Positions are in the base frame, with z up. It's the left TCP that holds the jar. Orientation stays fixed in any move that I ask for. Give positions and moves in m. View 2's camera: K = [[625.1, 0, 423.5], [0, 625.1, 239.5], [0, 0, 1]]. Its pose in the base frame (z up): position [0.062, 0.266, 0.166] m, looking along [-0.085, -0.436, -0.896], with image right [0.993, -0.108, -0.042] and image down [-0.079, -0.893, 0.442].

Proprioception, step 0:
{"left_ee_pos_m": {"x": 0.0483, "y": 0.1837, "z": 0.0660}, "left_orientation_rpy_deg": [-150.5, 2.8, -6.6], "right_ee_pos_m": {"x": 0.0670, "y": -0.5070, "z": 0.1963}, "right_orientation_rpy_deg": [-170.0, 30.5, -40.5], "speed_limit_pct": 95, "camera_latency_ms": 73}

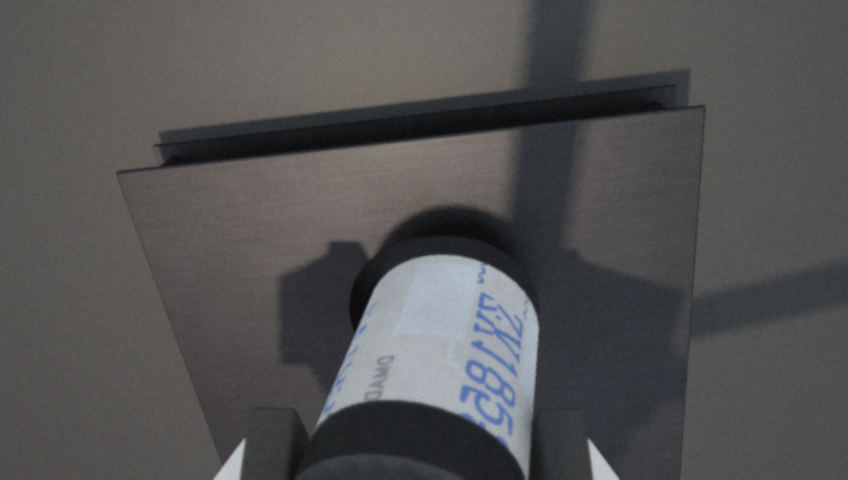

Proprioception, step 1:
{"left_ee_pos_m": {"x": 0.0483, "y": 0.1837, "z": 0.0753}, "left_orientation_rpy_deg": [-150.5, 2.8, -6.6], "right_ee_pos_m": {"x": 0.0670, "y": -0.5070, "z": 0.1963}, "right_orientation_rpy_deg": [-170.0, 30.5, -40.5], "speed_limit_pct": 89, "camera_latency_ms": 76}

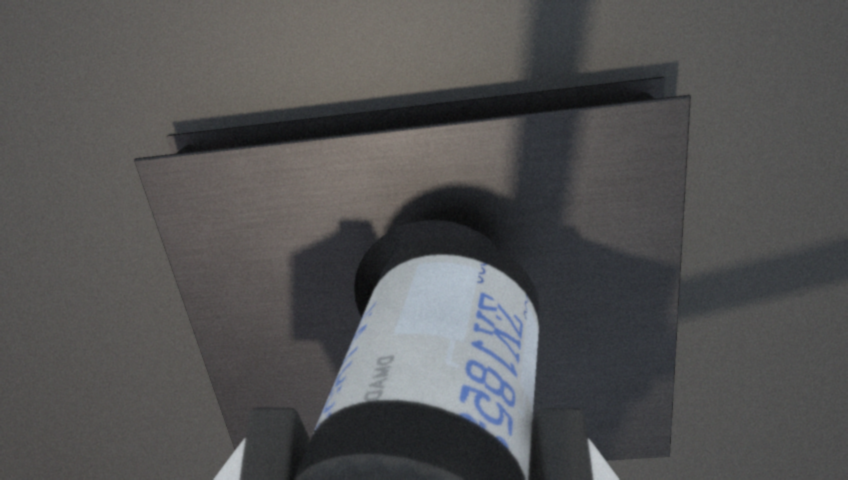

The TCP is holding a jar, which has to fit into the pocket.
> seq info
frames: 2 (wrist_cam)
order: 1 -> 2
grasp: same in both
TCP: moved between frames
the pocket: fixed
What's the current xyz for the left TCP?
{"x": 0.0483, "y": 0.1837, "z": 0.0753}

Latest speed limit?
89%

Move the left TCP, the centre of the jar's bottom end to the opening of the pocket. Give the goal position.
{"x": 0.0414, "y": 0.1774, "z": 0.0613}
